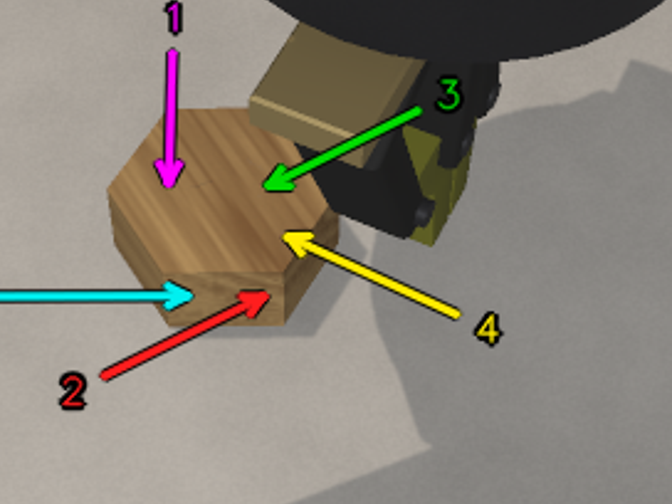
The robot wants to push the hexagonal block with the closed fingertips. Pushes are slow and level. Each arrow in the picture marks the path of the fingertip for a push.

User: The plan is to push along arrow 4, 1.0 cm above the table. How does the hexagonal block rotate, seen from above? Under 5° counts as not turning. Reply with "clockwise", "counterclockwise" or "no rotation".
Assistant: no rotation
